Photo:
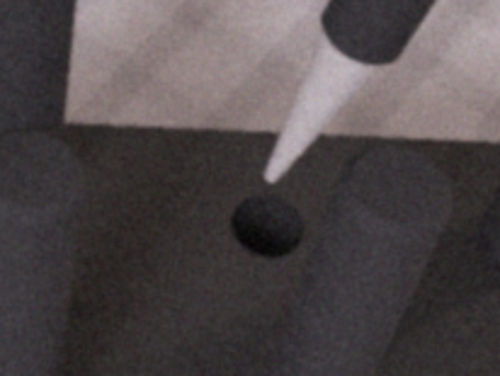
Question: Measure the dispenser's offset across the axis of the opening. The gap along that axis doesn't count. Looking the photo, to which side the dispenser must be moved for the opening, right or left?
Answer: Right

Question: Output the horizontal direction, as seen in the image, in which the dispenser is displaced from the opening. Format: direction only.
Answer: left

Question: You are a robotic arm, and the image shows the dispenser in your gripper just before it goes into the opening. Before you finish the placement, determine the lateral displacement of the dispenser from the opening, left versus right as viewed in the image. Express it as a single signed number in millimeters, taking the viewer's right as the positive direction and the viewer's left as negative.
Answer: -1 mm

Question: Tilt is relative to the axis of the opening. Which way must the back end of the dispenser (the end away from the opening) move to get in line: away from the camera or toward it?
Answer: Toward it

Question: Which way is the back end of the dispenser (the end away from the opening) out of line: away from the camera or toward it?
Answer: Away from the camera

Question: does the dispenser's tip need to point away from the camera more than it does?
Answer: yes

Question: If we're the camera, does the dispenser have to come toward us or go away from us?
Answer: away from us

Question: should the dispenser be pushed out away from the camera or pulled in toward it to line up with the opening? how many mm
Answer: pushed out away from the camera, 1 mm

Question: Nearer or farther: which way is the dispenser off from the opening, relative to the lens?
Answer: Nearer

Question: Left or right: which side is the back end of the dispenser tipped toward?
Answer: Right

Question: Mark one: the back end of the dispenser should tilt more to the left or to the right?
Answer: left
